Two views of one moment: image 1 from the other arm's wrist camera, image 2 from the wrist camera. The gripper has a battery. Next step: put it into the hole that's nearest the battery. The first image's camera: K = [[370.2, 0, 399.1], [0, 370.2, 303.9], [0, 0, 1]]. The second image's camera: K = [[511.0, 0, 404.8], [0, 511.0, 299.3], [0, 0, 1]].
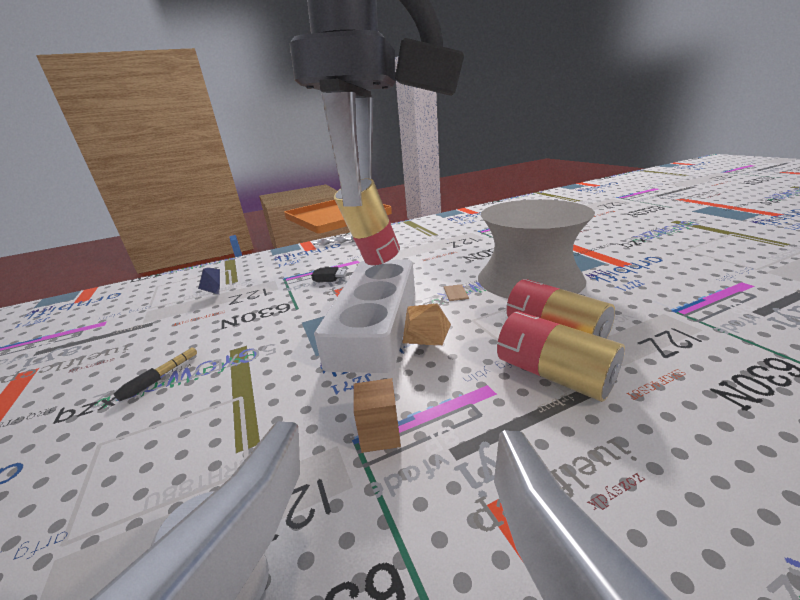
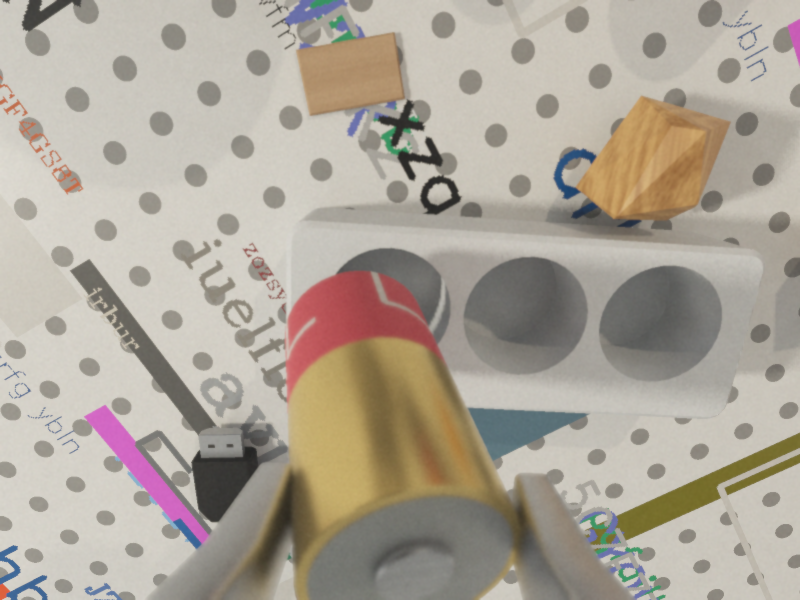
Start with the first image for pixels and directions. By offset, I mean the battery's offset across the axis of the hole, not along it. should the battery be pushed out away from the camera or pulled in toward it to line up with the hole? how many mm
pulled in toward the camera, 7.9 mm

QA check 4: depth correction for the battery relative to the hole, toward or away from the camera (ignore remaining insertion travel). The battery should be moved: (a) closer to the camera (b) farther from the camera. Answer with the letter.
a

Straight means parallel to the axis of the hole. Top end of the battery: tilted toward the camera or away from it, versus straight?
Toward

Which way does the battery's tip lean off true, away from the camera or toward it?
Away

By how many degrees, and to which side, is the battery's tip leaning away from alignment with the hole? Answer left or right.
15.0 degrees, right

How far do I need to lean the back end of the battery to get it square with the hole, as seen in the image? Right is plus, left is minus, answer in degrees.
15.0°

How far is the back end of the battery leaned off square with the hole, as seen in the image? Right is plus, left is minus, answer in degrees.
-15.0°
